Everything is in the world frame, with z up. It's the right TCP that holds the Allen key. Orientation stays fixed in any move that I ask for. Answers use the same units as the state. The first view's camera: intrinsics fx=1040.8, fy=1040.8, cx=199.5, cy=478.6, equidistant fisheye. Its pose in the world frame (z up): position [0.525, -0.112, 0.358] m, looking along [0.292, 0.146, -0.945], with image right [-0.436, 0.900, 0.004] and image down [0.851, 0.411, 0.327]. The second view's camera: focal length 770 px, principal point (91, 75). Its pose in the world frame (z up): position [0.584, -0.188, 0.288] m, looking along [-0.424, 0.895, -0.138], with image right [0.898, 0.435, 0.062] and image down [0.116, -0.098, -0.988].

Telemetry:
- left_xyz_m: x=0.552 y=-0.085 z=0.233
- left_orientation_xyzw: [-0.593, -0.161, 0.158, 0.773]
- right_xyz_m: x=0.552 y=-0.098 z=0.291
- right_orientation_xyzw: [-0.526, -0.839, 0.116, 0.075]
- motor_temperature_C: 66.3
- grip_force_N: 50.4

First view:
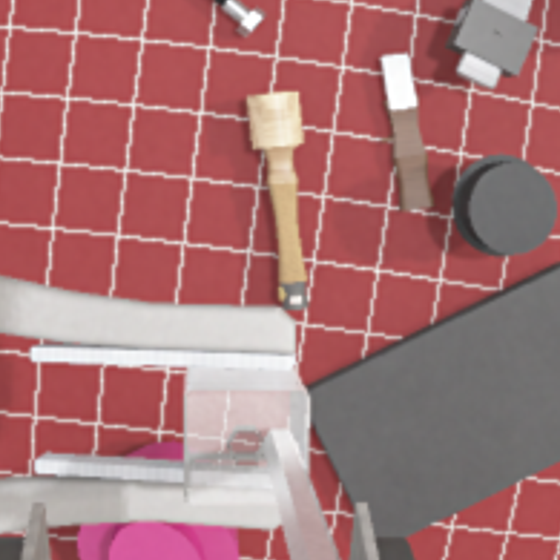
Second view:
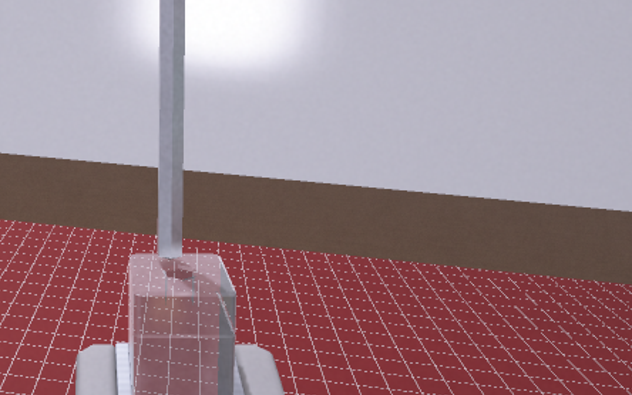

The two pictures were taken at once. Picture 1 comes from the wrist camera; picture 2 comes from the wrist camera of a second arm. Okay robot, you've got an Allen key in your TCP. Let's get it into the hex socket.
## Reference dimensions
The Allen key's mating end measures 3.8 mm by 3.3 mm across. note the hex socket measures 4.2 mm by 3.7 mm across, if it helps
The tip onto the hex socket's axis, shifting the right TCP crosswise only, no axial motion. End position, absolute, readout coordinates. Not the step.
x=0.554 y=-0.101 z=0.291
